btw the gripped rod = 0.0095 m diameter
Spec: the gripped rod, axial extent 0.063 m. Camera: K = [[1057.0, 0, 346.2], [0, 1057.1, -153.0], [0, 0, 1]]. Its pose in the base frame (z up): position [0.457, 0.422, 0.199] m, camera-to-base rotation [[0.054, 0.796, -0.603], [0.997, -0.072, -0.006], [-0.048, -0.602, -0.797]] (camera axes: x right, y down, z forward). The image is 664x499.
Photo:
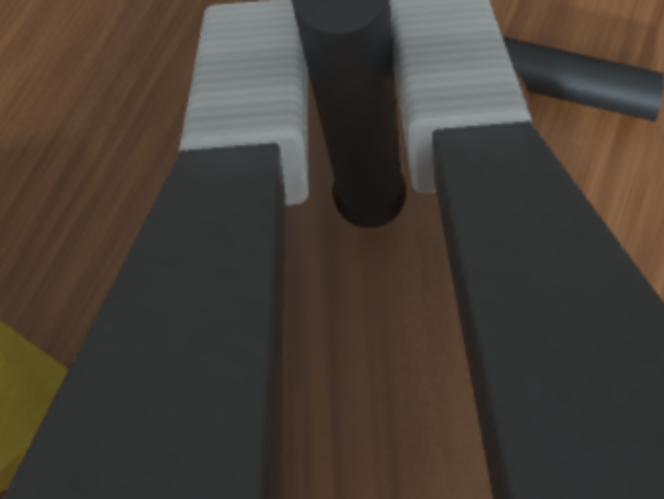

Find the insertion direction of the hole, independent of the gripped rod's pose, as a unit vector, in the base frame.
[0.00, 0.00, -1.00]
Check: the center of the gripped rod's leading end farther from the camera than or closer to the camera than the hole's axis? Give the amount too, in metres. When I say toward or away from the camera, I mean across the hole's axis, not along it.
Closer, 0.0009 m
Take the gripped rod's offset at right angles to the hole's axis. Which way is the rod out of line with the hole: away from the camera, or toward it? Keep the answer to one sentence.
It is out of line toward the camera.
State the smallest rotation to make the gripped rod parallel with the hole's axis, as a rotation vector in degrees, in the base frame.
[-1, -3, 0]
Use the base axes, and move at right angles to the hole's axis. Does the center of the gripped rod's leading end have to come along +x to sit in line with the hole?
No
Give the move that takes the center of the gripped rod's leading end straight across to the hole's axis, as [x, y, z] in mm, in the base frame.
[-0.9, 0.0, 0.0]
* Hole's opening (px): (369, 190)
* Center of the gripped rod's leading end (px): (368, 181)
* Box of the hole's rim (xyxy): [332, 154, 406, 228]
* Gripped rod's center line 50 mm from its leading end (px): (347, 41)
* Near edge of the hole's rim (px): (372, 228)
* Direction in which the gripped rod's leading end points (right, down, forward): [0.06, 0.56, 0.83]
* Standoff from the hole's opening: 0.0065 m
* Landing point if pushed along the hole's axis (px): (369, 196)
